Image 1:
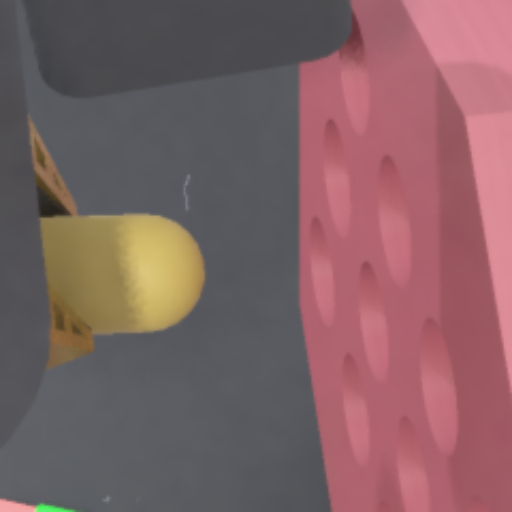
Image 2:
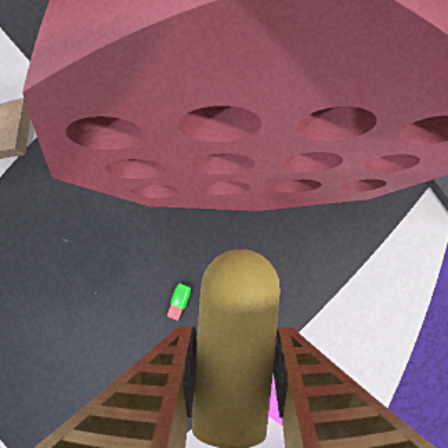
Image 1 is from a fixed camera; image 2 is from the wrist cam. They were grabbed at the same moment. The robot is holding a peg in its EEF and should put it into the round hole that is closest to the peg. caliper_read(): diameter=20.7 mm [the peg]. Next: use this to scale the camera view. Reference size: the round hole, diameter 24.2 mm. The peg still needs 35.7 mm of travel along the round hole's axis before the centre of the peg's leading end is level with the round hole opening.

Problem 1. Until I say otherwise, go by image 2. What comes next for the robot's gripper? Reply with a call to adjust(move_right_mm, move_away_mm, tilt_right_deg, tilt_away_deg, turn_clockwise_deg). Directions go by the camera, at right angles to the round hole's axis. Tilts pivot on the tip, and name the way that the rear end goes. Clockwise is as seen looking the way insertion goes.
adjust(-5.3, 0.0, 7, -1, 0)

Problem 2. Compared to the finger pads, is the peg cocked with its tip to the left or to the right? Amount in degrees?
4 degrees right

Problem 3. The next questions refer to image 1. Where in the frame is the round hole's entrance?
[394, 222]

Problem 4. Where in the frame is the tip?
[203, 271]

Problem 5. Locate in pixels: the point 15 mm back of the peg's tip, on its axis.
[118, 274]

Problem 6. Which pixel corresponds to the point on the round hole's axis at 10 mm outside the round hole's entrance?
[339, 228]

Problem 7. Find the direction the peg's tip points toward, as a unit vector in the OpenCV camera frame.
[1.00, -0.04, 0.09]

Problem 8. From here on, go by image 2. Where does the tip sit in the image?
[243, 250]

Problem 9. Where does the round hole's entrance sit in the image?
[219, 125]

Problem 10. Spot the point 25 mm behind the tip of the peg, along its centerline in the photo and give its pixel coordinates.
[236, 344]

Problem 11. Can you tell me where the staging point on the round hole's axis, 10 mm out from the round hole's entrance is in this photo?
[220, 158]

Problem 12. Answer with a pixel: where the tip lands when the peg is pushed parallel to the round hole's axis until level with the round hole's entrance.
[238, 125]

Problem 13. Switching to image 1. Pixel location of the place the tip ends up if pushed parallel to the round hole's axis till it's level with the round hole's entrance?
[400, 246]
